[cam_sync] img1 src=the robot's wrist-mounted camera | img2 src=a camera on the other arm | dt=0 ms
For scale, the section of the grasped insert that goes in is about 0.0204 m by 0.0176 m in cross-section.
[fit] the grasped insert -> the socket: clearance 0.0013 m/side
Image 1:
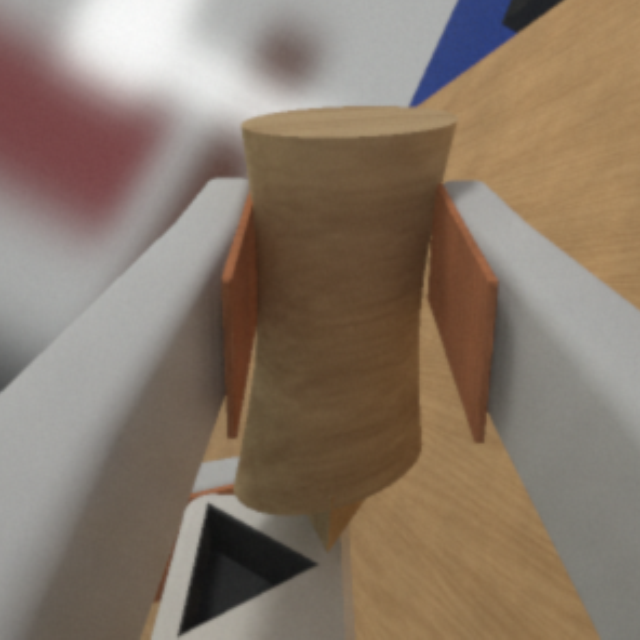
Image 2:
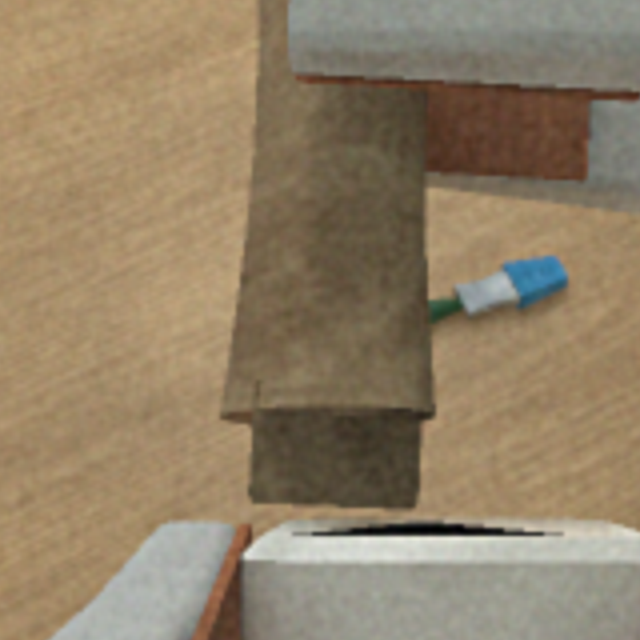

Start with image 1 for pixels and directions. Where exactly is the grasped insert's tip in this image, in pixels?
(329,502)
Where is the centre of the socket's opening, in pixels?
(235,562)
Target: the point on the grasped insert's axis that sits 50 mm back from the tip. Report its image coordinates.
(345,280)
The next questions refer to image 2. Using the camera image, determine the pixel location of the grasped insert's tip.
(315,505)
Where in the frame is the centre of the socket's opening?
(427,530)
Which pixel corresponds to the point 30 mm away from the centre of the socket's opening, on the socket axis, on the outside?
(426,228)
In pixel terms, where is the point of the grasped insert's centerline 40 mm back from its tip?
(333,166)
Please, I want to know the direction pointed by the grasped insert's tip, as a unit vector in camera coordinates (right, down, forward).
[-0.05, 0.99, -0.10]
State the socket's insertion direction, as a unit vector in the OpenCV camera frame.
[0.00, 1.00, -0.05]
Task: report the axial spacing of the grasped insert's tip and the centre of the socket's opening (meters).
0.0016 m
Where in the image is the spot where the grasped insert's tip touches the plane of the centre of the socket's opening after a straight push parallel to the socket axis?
(315,519)
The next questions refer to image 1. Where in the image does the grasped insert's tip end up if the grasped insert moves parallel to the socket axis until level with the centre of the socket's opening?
(329,508)
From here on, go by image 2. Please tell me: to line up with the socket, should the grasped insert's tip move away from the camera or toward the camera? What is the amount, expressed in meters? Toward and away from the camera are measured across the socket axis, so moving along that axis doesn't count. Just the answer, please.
toward, 0.0180 m
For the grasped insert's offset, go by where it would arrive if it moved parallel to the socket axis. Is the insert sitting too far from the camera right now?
Yes
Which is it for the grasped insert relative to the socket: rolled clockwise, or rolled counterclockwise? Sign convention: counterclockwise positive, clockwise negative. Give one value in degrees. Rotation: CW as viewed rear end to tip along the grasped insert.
27
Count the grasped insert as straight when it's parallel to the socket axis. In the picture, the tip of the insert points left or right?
left
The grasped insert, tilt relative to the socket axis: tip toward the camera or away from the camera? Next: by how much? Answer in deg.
toward, 2°
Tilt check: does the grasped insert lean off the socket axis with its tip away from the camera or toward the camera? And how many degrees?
toward, 2°
